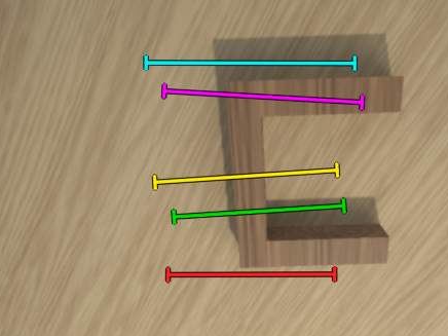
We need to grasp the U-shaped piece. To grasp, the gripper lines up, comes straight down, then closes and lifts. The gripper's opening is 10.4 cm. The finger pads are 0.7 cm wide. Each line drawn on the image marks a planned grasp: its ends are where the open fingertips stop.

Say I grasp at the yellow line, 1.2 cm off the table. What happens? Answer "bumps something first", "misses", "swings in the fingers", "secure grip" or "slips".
secure grip
